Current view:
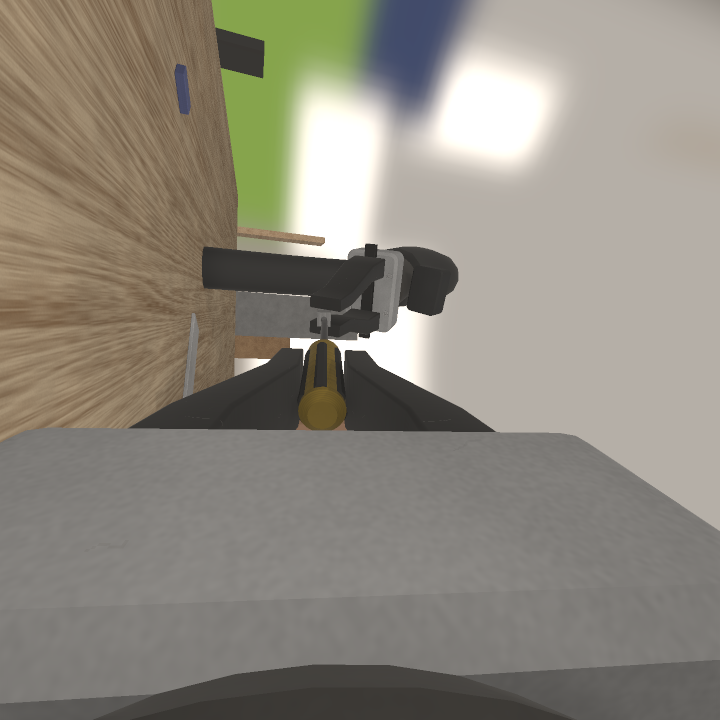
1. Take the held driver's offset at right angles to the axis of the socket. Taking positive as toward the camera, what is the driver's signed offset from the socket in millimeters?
+2 mm
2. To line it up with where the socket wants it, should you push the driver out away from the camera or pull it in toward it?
Push out
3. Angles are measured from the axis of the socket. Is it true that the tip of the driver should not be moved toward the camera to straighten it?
No
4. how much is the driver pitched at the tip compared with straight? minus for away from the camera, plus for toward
-3°
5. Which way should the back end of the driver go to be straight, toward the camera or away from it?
Away from the camera, by 3°.
